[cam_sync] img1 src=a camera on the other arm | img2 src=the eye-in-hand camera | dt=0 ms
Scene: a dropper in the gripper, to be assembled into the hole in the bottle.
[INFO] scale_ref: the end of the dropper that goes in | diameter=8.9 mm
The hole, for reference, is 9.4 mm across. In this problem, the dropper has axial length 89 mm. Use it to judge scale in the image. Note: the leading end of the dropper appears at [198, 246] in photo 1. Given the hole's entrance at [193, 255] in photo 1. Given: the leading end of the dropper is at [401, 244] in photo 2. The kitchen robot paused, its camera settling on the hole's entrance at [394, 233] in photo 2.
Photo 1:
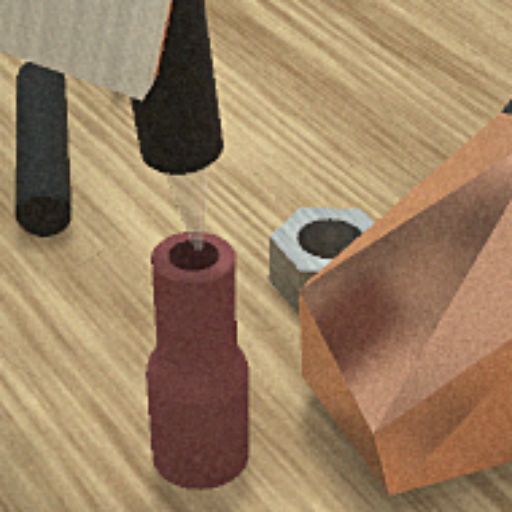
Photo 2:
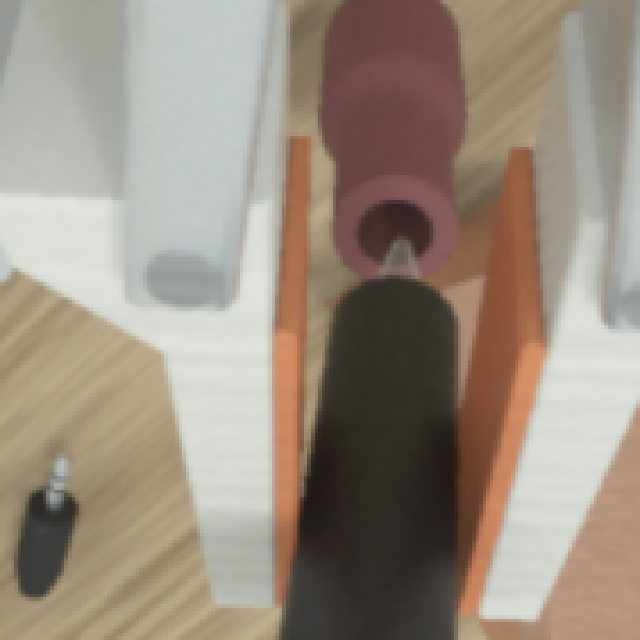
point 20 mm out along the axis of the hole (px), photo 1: [190, 160]
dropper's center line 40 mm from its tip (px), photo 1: [165, 47]
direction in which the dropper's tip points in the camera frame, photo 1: [0.06, 0.68, 0.73]
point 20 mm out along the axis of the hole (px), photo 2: [396, 330]
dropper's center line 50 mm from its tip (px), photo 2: [380, 497]
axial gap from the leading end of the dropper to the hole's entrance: 0.14 cm
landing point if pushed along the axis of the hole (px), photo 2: [401, 238]
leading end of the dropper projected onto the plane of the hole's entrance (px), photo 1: [198, 252]
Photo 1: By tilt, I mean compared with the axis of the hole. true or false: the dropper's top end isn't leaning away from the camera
true
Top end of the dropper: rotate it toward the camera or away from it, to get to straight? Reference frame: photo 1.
Away
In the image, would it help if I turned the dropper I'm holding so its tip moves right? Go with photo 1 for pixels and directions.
No
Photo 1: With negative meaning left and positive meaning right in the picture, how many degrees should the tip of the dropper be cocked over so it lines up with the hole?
-6°
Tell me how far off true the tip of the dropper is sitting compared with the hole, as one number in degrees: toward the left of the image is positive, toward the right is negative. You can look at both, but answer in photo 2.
-3°
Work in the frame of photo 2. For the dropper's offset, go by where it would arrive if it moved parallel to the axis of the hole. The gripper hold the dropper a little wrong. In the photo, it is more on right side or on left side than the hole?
Right side
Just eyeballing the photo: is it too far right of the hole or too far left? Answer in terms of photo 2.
It's too far right.
